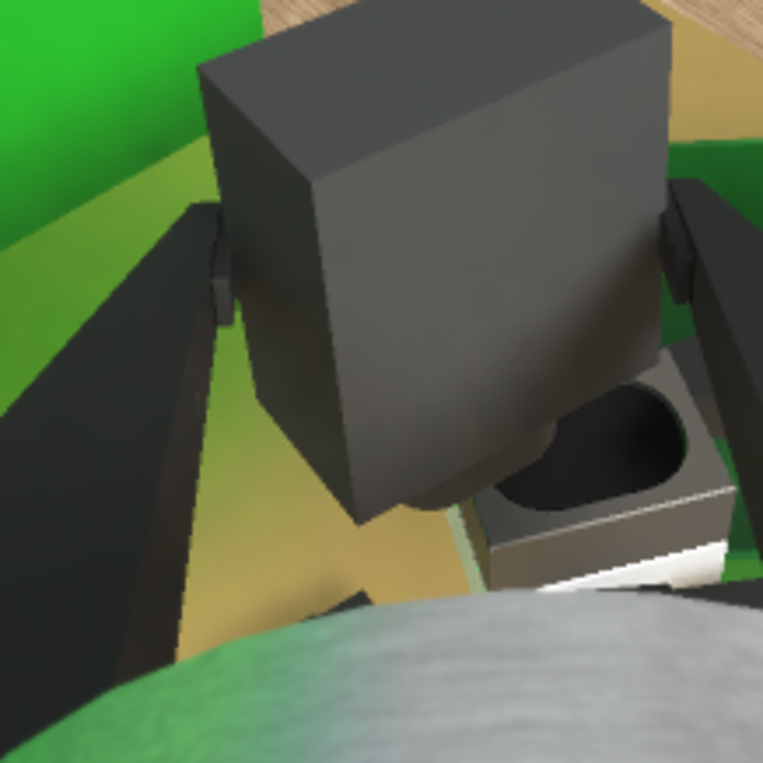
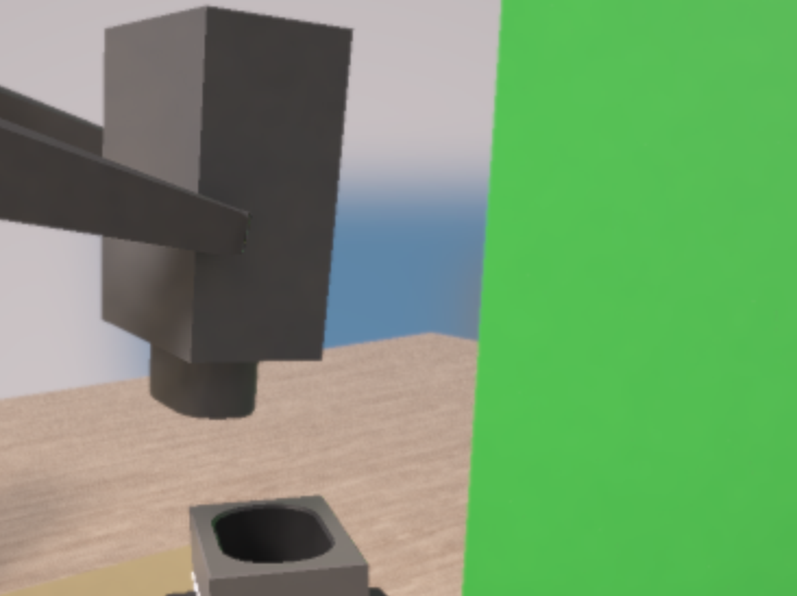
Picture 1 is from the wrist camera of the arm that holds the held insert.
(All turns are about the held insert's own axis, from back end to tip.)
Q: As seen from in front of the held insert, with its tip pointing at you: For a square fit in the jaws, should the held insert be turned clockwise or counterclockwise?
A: Counterclockwise
